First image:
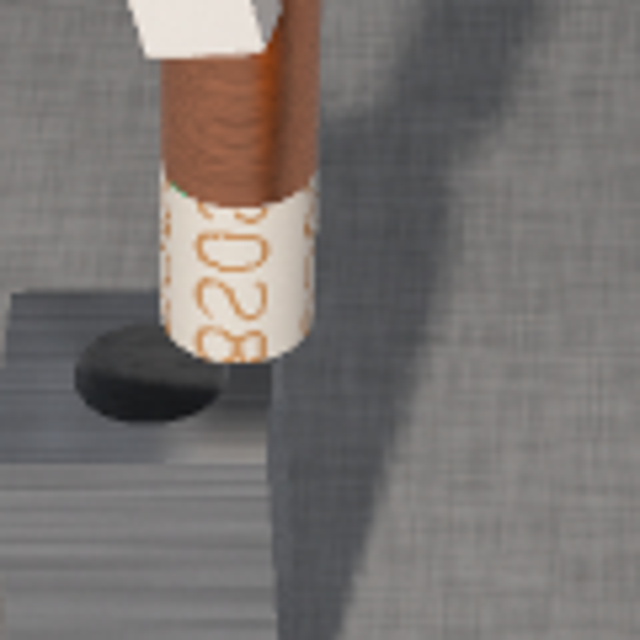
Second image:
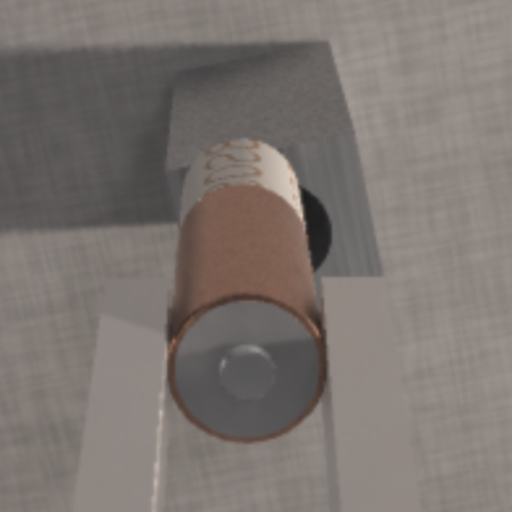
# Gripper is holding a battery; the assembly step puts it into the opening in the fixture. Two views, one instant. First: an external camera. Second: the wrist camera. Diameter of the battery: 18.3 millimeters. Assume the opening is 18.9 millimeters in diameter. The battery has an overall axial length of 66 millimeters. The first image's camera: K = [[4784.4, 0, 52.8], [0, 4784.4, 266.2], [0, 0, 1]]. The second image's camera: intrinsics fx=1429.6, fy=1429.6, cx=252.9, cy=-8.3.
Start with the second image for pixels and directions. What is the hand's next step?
Tilt the battery's tail end 3 degrees further from the camera, pivoting on its tip. Shift the battery 5.0 mm to the right and 9.8 mm further from the camera. Then guide it straight in.
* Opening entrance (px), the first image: [151, 372]
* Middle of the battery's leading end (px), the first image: [237, 315]
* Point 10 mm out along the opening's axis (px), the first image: [146, 309]
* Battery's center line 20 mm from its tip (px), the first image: [238, 186]
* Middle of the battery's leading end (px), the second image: [240, 193]
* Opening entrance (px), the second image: [274, 235]
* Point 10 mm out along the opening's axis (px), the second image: [276, 260]
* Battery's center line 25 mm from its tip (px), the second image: [242, 248]
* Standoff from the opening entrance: 5.9 mm
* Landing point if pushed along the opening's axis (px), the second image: [240, 180]
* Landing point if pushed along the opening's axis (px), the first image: [239, 352]

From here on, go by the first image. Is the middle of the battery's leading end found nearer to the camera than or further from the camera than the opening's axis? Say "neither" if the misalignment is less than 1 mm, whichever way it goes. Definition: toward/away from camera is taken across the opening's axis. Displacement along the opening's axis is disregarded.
Further

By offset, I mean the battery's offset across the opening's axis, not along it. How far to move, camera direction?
2.5 mm toward the camera.
